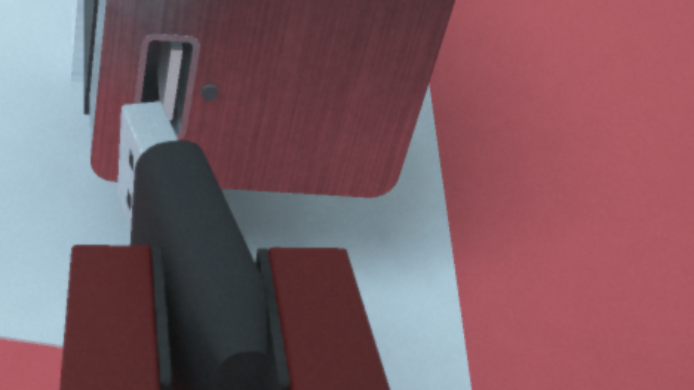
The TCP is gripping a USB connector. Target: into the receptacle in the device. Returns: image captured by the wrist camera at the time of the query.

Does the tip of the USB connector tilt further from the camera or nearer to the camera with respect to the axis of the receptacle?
Nearer
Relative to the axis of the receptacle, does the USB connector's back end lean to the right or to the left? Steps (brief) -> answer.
Tip at (138, 148)
30 mm back along its center line: (210, 328)
If it were straight, that would be at (149, 330)
The difference has a component of 61.5 px to the right
At about 10.63 px/mm, that's 61.5 / 10.63 = 5.8 mm
Its back end leans asin(5.8 / 30) = 11° that way, so its tip points to the left
Final answer: Right
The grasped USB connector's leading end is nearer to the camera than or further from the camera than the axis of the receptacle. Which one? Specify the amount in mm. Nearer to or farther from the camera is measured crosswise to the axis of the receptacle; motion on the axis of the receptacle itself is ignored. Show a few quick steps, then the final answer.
Tip at (138, 148), receptacle at (164, 89)
Gap along the axis ≈ 13.4 mm
Pushed straight in, it lands at (134, 84)
Its miss has a component of 7.6 px nearer to the camera
Scale that way ≈ 7.31 px/mm
Offset = 7.6 / 7.31 = 1.0 mm
Final answer: Nearer, 1.0 mm
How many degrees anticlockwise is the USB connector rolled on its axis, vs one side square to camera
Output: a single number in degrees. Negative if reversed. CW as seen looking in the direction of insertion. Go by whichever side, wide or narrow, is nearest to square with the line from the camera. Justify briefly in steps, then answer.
Across its tip, its midline runs from (118, 150) to (158, 146)
Square to the camera, that would run from (119, 156) to (157, 140)
So it's rolled about 21° clockwise
Final answer: -21
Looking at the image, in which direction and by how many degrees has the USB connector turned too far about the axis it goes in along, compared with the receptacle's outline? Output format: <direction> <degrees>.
counterclockwise 3
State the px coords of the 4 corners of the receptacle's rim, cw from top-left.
(148, 39), (193, 42), (179, 135), (136, 132)
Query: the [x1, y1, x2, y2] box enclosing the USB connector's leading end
[116, 100, 161, 194]
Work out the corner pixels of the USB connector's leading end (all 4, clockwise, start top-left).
(121, 103), (161, 100), (154, 190), (116, 194)
